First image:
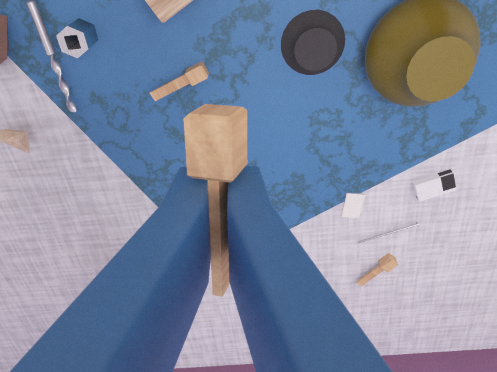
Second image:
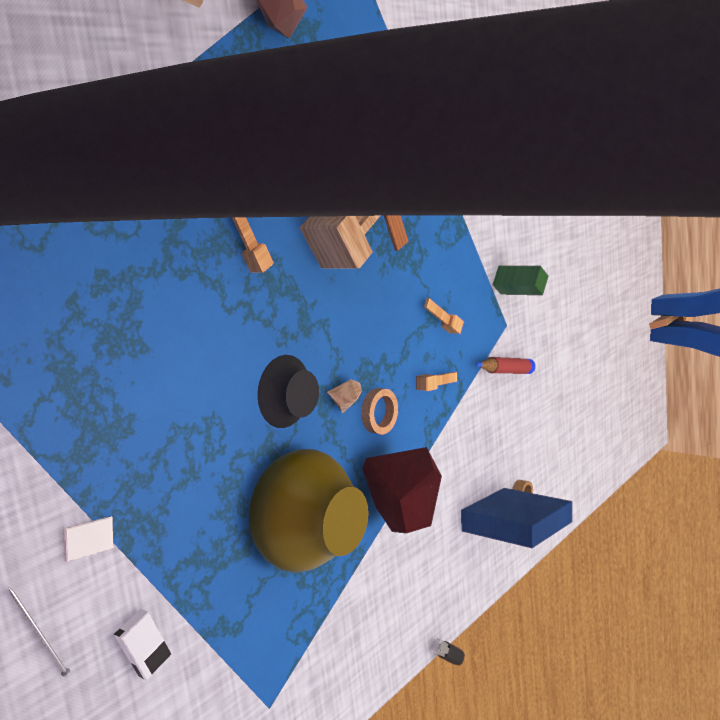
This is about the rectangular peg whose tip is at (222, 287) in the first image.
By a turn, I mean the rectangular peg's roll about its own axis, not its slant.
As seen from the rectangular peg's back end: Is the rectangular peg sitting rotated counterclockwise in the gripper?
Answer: No

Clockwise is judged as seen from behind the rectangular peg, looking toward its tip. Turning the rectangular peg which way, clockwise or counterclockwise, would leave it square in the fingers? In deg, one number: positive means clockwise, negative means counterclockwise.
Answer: -18

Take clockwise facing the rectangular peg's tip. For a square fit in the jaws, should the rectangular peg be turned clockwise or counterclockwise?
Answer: Clockwise
